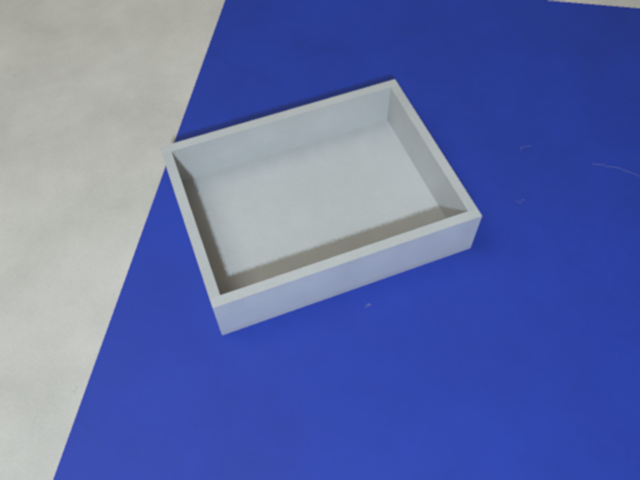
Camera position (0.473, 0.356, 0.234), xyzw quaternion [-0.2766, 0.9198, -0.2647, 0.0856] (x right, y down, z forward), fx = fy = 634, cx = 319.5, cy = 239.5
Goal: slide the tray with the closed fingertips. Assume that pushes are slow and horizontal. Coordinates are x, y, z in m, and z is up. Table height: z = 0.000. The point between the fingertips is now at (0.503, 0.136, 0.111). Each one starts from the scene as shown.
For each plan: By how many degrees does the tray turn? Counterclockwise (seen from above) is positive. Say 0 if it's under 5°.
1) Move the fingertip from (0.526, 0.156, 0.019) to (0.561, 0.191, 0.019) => 14
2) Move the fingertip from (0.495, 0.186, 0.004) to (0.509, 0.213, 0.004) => -16
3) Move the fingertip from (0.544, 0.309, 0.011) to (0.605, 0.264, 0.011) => -37
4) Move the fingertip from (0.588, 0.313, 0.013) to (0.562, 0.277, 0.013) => 14
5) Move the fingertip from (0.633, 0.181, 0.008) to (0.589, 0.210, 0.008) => 0
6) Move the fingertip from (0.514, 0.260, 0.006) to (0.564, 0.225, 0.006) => 0
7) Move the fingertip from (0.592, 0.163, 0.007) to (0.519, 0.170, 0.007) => -38
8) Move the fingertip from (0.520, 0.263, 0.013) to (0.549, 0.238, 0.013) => 0
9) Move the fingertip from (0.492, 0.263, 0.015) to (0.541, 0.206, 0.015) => 31
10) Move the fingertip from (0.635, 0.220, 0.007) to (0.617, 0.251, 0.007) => 22
